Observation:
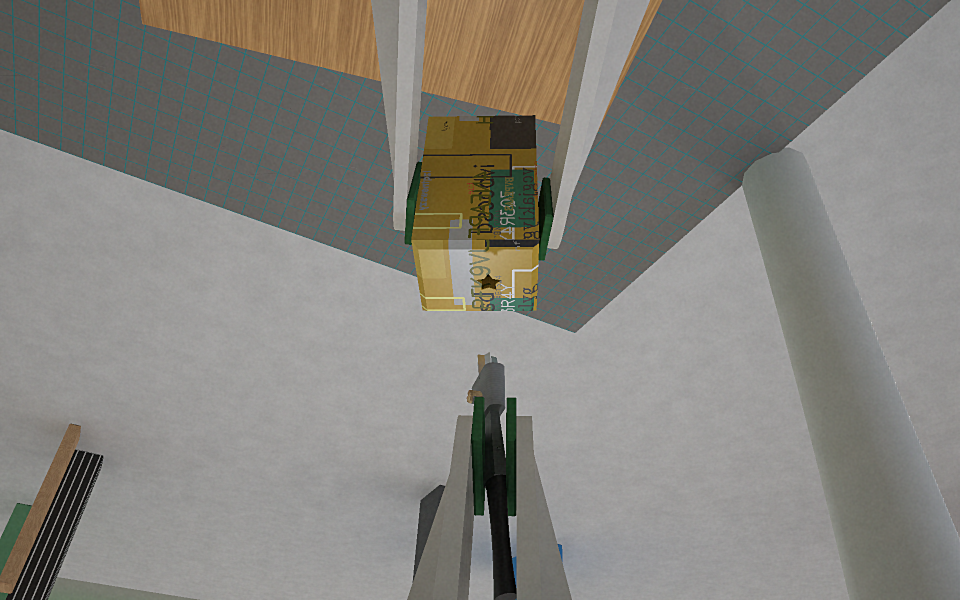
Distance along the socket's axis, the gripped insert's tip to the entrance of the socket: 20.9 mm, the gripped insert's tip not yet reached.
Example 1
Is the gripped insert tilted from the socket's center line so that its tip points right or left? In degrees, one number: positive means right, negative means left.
-5
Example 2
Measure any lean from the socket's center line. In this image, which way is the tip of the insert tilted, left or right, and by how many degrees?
Left, 5 degrees
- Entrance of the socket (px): (488, 282)
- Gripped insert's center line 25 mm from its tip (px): (493, 444)
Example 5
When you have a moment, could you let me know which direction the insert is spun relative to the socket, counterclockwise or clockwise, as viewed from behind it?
Clockwise
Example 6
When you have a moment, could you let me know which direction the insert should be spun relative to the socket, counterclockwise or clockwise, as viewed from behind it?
Counterclockwise
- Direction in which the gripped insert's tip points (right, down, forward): [-0.06, -0.76, 0.65]
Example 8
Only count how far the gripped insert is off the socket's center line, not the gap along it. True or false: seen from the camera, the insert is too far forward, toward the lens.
False
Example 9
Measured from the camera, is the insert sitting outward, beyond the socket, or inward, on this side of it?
Outward
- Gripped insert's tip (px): (486, 357)
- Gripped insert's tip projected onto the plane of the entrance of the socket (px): (488, 296)
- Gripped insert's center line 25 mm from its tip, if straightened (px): (483, 445)
